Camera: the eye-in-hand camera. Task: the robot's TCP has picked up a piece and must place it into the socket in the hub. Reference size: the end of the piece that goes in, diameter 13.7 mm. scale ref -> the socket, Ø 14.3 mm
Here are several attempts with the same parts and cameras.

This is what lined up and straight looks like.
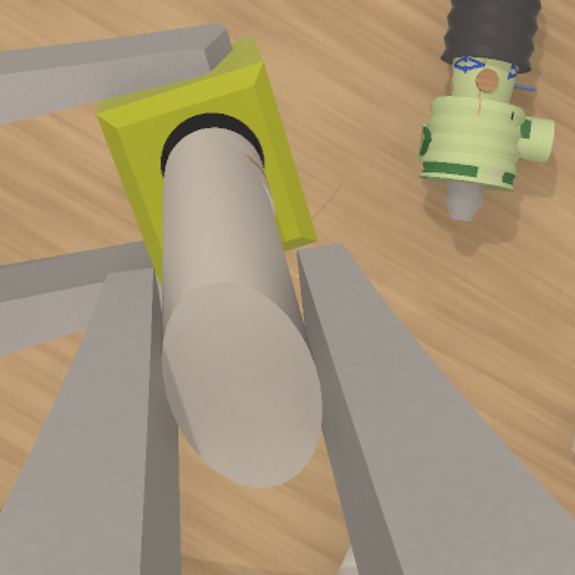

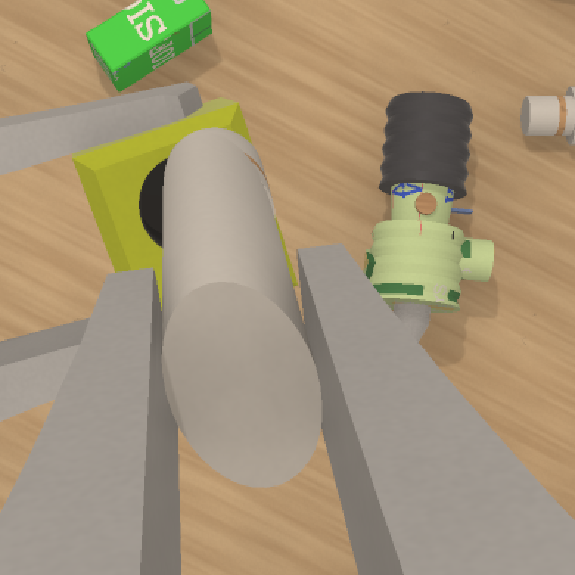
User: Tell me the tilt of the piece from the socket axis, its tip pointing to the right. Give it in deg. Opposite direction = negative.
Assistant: 4
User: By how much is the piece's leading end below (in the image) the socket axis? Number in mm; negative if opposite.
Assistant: -4.5
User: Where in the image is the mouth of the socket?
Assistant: (191, 205)
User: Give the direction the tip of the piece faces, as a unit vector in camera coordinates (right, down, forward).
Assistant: [-0.13, -0.42, 0.90]

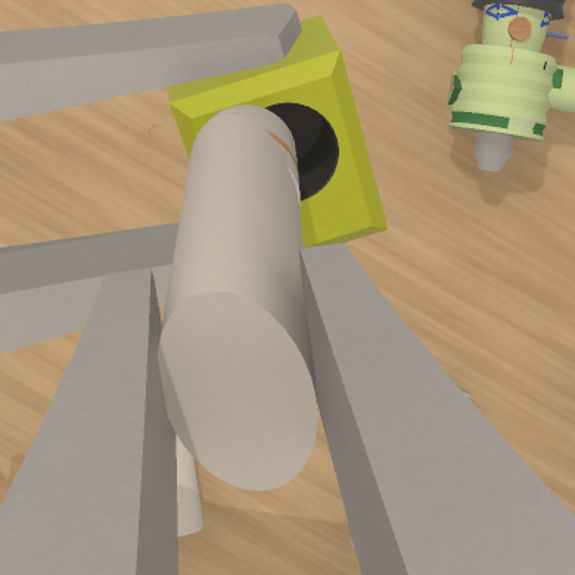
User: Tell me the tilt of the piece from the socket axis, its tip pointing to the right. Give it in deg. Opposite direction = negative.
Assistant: 4
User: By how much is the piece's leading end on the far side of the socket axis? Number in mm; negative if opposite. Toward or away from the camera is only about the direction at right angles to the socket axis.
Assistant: -2.7
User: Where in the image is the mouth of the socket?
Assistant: (286, 154)
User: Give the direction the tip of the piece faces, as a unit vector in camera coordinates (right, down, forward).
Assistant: [-0.05, -0.47, 0.88]

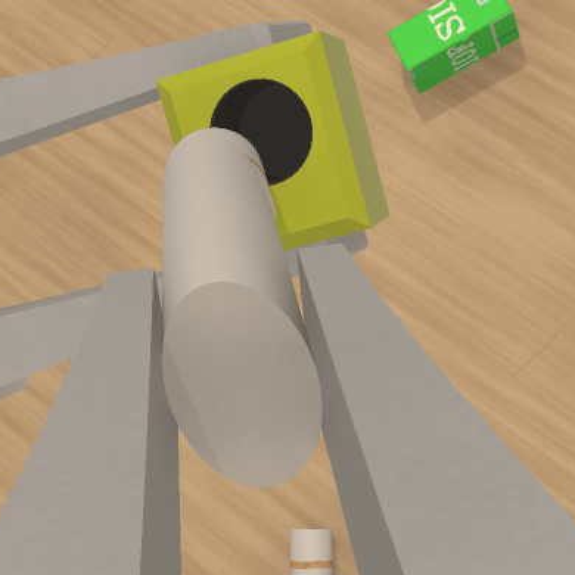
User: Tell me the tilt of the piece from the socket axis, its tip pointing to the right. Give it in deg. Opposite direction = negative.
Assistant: -17
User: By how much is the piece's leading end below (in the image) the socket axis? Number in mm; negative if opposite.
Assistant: 5.7
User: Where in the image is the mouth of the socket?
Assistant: (260, 132)
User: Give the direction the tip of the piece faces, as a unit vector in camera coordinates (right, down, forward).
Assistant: [-0.13, -0.42, 0.90]

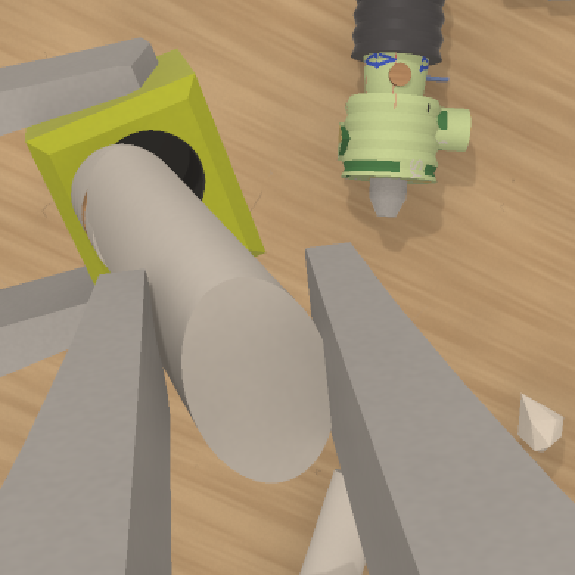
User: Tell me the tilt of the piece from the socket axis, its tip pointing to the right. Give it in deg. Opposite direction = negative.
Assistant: -7
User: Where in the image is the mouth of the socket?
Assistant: (152, 183)
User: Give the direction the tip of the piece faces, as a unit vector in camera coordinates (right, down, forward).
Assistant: [-0.34, -0.37, 0.86]

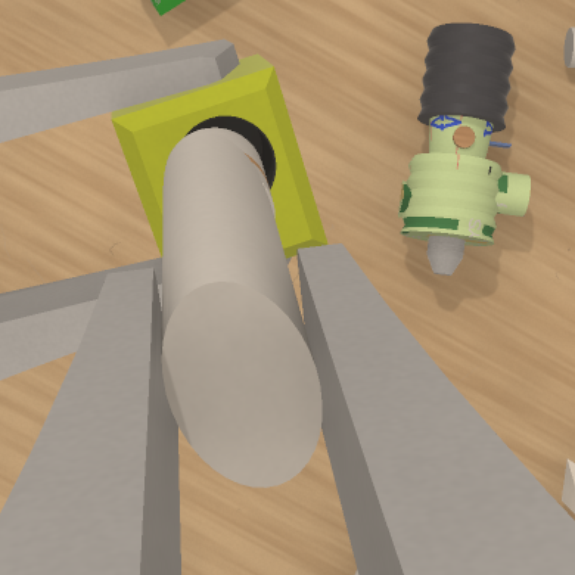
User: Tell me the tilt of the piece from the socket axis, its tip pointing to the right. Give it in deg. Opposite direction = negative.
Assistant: 2
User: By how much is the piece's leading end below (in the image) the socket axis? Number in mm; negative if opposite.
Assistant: -0.5
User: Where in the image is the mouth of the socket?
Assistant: (225, 166)
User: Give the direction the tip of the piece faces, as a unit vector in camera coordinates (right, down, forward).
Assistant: [-0.13, -0.42, 0.90]

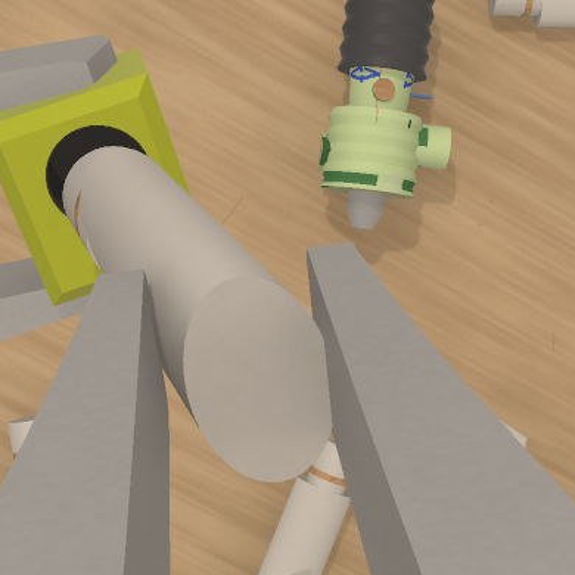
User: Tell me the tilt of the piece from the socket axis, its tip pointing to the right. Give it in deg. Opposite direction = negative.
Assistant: -9
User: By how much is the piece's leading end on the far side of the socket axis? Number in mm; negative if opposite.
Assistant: 0.8
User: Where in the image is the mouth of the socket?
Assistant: (99, 177)
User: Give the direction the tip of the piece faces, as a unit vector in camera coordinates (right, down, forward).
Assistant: [-0.36, -0.36, 0.86]
